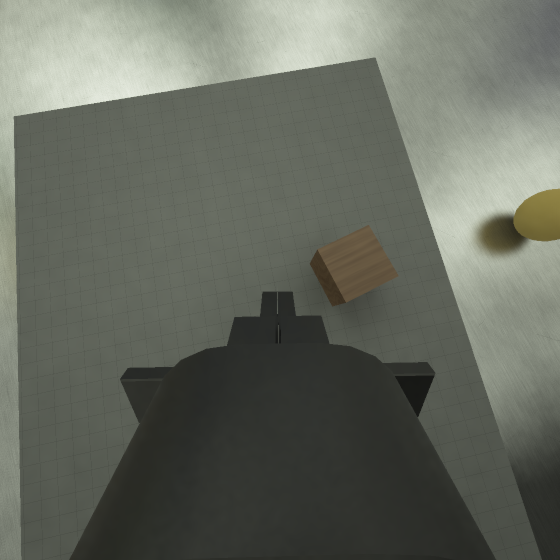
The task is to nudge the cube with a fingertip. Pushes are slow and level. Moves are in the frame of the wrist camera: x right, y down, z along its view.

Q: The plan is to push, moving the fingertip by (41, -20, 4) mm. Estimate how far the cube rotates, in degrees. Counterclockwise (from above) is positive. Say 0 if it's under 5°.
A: 0

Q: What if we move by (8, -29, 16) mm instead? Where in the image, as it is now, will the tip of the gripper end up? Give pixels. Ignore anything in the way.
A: (290, 257)

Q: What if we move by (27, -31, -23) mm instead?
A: (329, 245)
